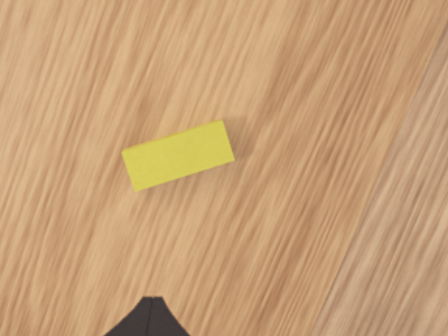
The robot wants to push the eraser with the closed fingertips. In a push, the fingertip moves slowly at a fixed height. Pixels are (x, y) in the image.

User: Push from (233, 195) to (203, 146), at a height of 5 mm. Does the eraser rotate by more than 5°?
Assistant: Yes.
